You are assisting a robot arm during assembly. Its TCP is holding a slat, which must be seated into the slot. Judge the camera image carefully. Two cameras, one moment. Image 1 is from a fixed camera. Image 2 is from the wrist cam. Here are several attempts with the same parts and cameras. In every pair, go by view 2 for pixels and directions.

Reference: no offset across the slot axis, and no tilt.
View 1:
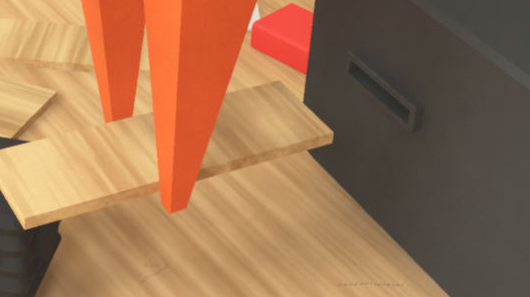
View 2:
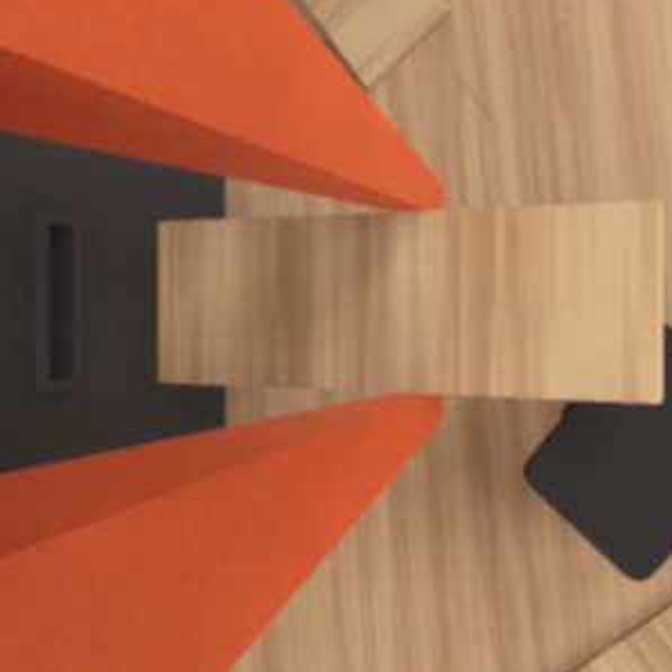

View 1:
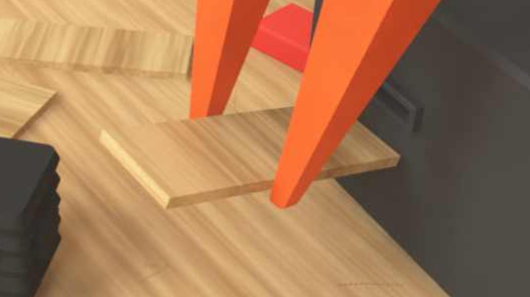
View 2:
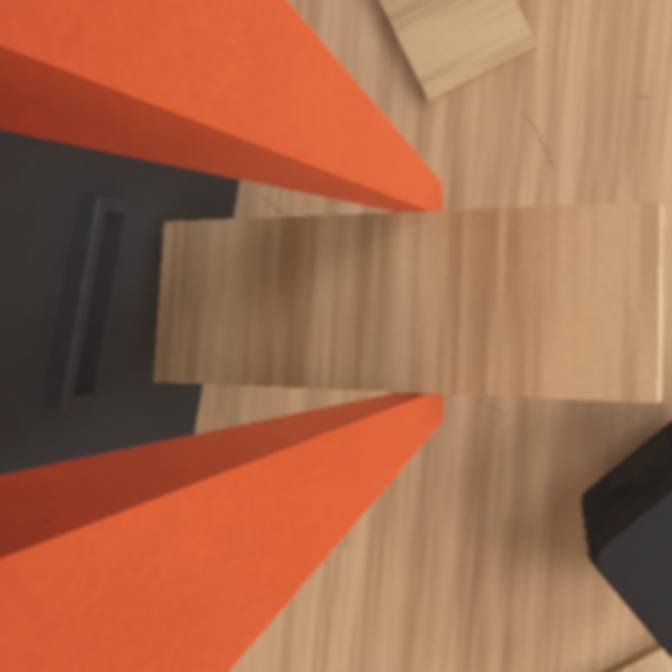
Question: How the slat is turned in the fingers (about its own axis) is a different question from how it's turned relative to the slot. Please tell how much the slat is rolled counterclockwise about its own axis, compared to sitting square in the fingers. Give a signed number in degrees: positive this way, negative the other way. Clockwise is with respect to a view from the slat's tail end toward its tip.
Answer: -5
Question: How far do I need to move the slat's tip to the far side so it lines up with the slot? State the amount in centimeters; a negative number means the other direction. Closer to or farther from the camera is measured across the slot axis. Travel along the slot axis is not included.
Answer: -1.25
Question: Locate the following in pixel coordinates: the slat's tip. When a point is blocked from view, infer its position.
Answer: (166, 301)

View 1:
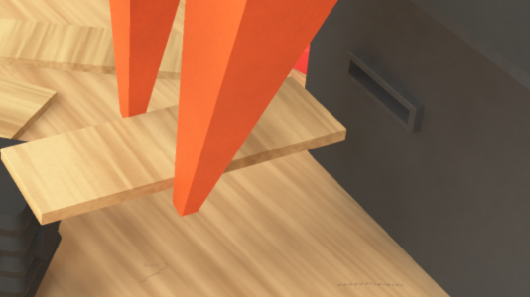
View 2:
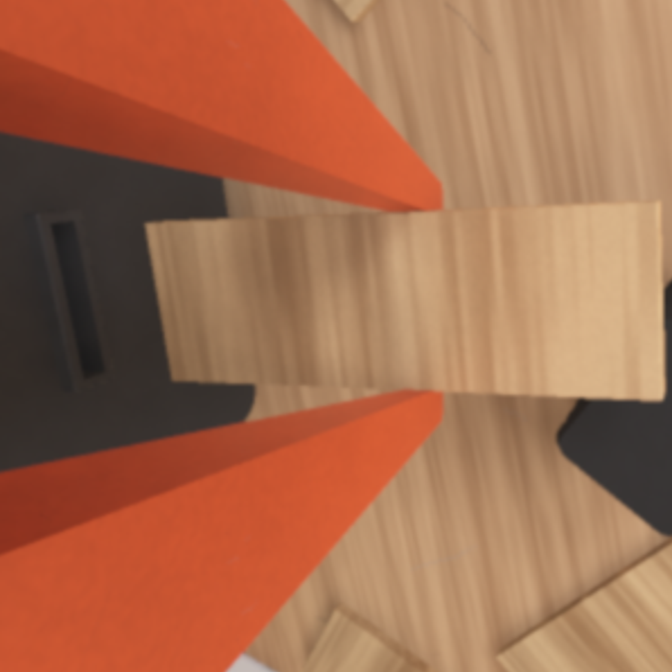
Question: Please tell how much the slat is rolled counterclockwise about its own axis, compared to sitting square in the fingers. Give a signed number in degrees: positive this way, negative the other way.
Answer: 12
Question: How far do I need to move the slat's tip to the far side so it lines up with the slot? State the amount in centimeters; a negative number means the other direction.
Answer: 0.00
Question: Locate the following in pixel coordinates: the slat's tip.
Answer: (166, 301)

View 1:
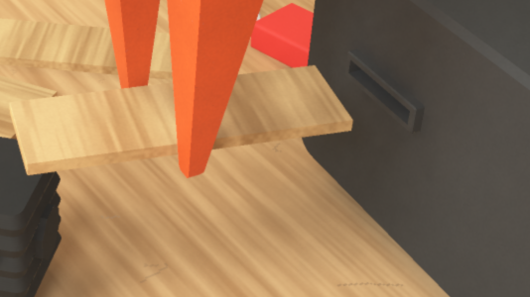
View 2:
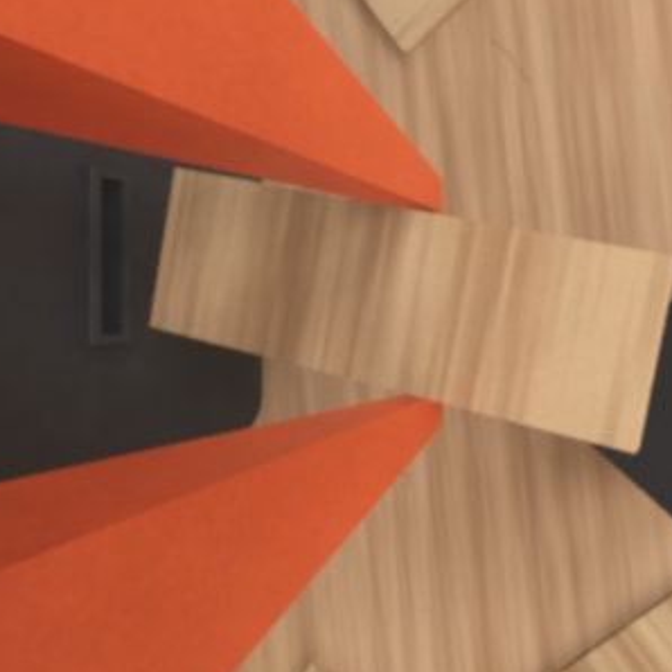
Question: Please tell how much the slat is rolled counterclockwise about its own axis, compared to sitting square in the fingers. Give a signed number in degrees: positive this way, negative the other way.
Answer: 0
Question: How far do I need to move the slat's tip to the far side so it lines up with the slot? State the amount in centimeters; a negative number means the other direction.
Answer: 0.29
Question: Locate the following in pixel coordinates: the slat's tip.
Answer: (169, 248)
